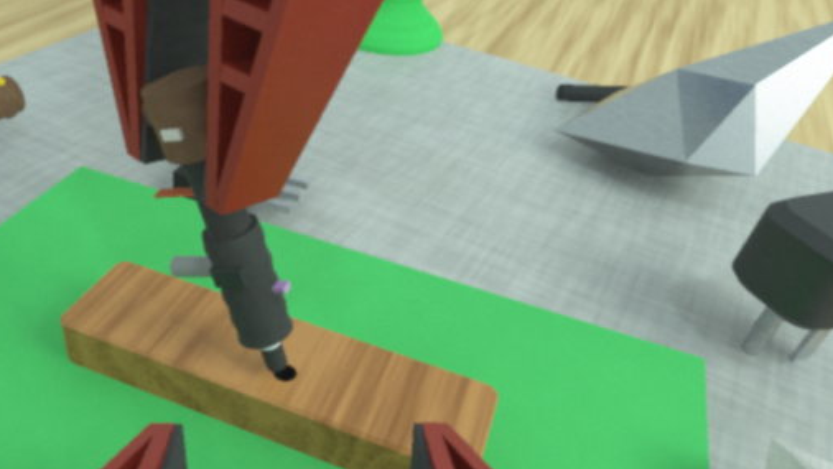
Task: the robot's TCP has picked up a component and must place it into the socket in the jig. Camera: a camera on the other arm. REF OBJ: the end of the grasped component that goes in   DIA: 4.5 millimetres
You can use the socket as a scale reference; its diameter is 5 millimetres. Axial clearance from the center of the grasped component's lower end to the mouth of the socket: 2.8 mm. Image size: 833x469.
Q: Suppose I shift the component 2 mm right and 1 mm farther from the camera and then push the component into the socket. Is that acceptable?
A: Not yet. Tilt the component's top 19° right and 6° closer to the camera, pivoting on its leading end. Then make that move, and slide it straight in.

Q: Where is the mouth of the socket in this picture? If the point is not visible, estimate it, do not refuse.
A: (284, 372)

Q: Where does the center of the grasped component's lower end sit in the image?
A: (277, 364)

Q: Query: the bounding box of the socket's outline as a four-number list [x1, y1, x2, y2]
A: [272, 363, 297, 381]

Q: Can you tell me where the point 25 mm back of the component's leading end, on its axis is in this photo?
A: (241, 260)

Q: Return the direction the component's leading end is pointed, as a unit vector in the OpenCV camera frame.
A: [0.25, 0.79, 0.56]

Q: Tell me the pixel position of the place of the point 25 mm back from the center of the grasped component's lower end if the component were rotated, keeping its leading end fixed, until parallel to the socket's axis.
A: (285, 266)

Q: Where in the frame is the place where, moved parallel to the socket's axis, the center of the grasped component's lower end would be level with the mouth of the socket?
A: (276, 374)
